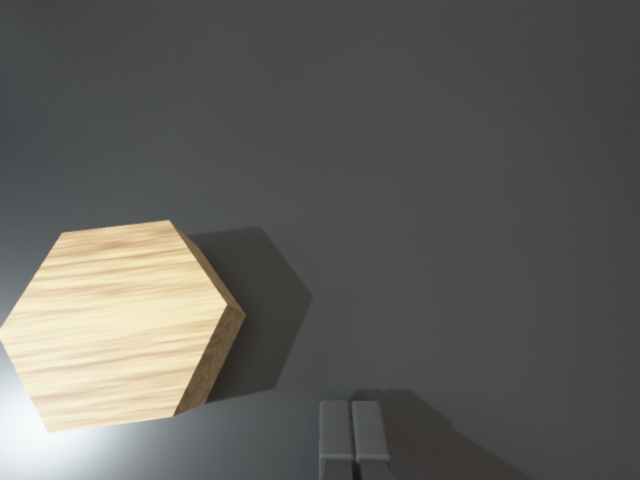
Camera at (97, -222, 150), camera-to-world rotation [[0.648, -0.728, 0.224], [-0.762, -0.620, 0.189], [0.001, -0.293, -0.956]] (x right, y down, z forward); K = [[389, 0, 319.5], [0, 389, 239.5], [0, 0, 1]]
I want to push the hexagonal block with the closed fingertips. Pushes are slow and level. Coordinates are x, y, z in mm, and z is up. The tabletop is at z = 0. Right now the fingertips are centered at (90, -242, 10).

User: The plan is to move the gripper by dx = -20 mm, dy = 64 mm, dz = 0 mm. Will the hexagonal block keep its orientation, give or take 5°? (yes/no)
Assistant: yes

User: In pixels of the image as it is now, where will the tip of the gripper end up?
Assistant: (171, 337)

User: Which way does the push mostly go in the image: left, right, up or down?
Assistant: left

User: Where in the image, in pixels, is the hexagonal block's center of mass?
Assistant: (137, 323)

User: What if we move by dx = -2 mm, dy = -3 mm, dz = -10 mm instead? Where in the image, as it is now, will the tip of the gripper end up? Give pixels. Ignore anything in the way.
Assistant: (351, 423)
